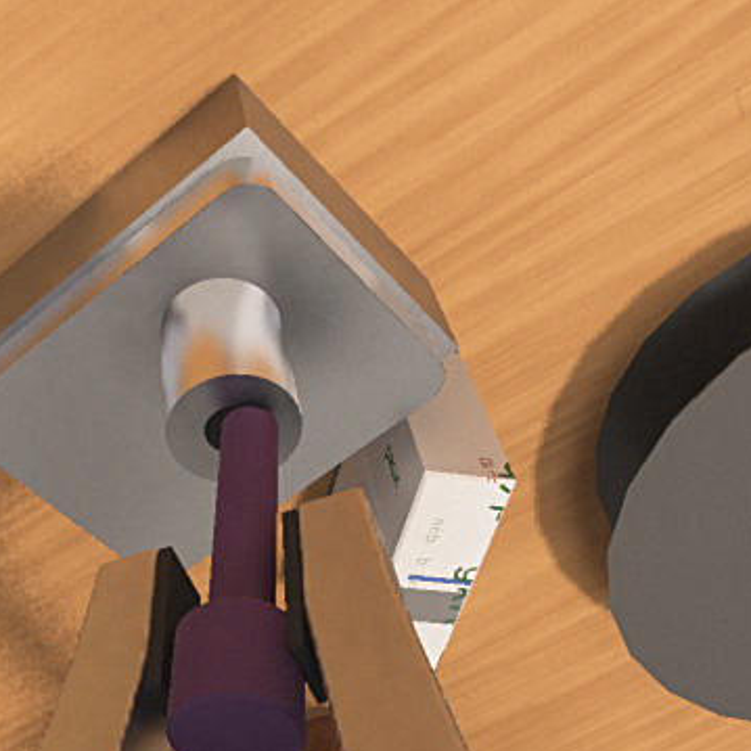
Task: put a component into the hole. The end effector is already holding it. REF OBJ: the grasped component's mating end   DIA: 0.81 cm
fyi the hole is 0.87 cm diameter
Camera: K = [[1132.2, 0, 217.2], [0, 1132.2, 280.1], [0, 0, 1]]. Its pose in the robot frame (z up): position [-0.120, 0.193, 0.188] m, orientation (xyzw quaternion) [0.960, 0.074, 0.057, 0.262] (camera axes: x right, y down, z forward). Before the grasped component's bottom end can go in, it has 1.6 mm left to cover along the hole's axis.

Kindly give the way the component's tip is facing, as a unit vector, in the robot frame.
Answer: [0.12, 0.08, -0.99]

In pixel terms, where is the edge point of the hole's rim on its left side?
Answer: (204, 434)

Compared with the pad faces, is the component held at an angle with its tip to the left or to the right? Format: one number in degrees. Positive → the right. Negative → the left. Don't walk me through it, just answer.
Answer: +3

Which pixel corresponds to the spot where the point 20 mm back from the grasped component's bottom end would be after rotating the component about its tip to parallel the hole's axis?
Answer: (265, 527)

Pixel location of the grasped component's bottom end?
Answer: (250, 428)

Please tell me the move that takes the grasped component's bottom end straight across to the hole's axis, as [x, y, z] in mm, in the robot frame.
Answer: [-1.9, -1.7, 0.0]

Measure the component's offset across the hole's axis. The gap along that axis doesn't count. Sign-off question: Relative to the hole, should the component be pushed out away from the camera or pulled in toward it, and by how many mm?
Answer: Out away from the camera, 1 mm

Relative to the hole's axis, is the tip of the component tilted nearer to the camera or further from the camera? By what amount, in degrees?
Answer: 2 degrees nearer

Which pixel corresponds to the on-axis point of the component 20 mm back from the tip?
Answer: (245, 533)

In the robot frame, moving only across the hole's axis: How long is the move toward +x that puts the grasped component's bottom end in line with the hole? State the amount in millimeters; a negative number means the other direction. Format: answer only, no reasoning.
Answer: -2

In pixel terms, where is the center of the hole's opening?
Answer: (234, 430)

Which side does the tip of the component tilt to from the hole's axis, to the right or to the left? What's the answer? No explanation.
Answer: right

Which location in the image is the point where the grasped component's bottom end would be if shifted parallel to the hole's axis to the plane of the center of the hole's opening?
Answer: (249, 421)

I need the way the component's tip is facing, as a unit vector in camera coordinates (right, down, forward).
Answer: [0.06, -0.56, 0.83]
